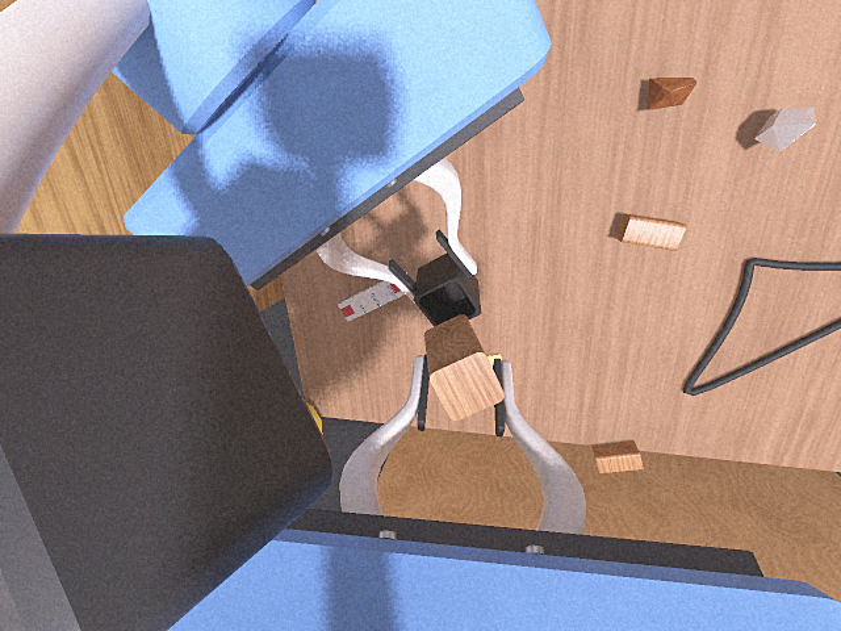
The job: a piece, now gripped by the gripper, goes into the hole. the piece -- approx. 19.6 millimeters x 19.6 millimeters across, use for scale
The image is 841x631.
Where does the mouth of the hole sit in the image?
(447, 306)

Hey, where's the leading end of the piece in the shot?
(453, 342)

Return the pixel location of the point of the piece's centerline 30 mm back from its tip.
(463, 375)

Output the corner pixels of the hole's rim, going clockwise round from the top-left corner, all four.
(417, 300), (455, 281), (477, 312), (440, 329)

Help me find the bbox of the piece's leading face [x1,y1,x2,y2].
[421, 312, 483, 370]

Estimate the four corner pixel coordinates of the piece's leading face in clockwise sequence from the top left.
(421, 332), (464, 312), (483, 351), (441, 370)

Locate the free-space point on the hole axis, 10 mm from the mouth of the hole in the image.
(447, 319)

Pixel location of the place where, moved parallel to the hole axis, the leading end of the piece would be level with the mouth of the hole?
(452, 305)

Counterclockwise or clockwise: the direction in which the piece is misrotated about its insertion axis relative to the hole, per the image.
clockwise

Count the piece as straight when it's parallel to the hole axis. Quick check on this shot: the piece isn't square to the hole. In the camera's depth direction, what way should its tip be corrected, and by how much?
Toward the camera, 20°

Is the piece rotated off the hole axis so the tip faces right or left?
Left

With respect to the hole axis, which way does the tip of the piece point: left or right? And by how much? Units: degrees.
Left, 7 degrees

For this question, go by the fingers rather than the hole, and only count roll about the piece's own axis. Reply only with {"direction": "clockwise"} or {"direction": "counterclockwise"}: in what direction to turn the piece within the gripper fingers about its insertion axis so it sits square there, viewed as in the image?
{"direction": "clockwise"}

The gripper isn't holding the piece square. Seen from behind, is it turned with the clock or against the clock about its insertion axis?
It's turned against the clock.

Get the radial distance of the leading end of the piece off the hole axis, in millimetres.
3 mm
